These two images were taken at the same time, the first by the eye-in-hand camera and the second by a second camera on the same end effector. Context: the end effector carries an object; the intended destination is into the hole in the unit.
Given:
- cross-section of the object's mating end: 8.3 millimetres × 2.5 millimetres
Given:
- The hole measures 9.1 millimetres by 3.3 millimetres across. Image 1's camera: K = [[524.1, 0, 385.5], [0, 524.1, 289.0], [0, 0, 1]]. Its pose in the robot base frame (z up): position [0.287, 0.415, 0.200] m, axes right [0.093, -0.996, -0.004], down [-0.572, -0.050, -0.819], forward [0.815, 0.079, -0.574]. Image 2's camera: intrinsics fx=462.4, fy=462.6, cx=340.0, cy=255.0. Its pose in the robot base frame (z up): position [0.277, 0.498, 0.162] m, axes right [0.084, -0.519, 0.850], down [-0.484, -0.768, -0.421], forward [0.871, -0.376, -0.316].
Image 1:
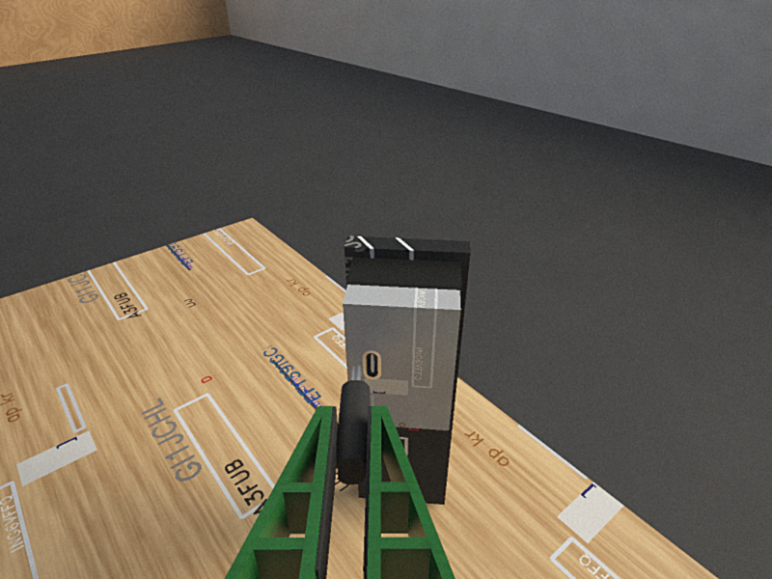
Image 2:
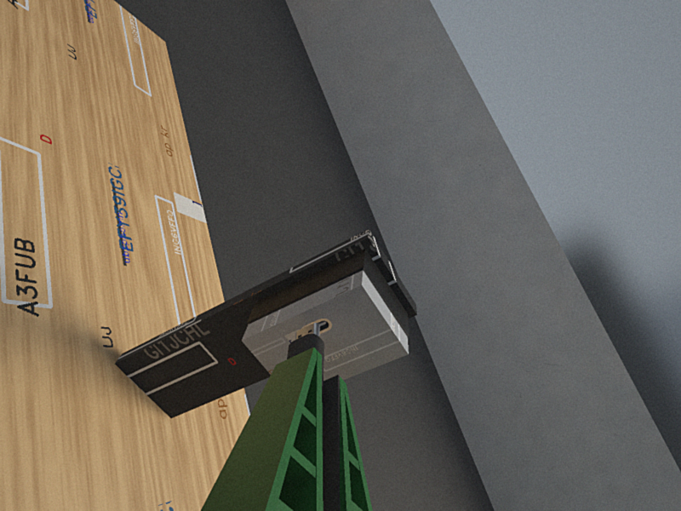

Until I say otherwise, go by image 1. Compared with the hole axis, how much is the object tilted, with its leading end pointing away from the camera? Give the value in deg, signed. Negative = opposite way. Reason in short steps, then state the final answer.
Leading end at (357, 376)
30 mm back along its center line: (351, 466)
If it were straight, that would be at (338, 470)
The difference has a component of 4.8 px towards the camera
At about 2.73 px/mm, that's 4.8 / 2.73 = 1.8 mm
Its back end leans asin(1.8 / 30) = 3° that way, so its leading end points away from the camera
=> 3

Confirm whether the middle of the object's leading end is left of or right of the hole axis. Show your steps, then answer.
Leading end at (357, 376), hole at (372, 365)
Gap along the axis ≈ 4.5 mm
Pushed straight in, it lands at (359, 364)
Its miss has a component of 12.6 px left
Scale that way ≈ 3.59 px/mm
Offset = 12.6 / 3.59 = 3.5 mm
=> Left

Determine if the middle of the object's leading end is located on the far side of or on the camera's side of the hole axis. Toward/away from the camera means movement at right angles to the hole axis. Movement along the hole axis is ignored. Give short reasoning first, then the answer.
Image 1: leading end at (357, 376), hole at (372, 365)
Image 2: leading end at (307, 329), hole at (316, 328)
Let g be the gap along the axis, d the offset away from image 1's camera, and s the offset to the right in image 1
s ≈ -3.5 mm
In image 1 it looks 3.5 mm out along the axis: 0.69 g + 0.72 d + 0.01 s = 3.5
In image 2 it looks -2.5 mm across the axis (right is positive): -0.84 d + 0.55 s = -2.5
Solving: g = 4.4 mm, d = 0.7 mm
=> Far side

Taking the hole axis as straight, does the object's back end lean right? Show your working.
Leading end at (357, 376)
30 mm back along its center line: (351, 466)
If it were straight, that would be at (338, 470)
The difference has a component of 12.0 px right
At about 4.45 px/mm, that's 12.0 / 4.45 = 2.7 mm
Its back end leans asin(2.7 / 30) = 5° that way, so its leading end points left
=> Yes
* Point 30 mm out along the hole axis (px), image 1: (357, 454)
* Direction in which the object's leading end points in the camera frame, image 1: [0.00, -0.54, 0.84]
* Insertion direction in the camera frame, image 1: [0.09, -0.57, 0.82]
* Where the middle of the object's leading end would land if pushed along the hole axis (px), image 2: (309, 320)

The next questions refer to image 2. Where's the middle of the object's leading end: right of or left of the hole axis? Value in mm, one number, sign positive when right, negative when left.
-2.5

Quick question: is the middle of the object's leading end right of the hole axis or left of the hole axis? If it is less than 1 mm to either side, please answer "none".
Left
